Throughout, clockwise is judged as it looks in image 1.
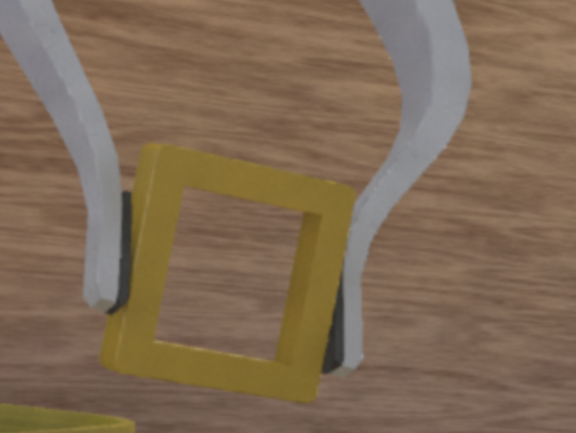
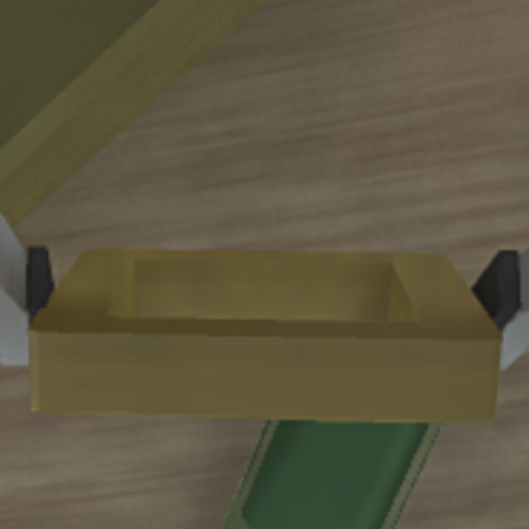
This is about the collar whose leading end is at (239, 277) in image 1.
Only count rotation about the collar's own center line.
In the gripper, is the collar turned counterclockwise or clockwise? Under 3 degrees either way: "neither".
counterclockwise

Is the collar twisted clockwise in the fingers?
no
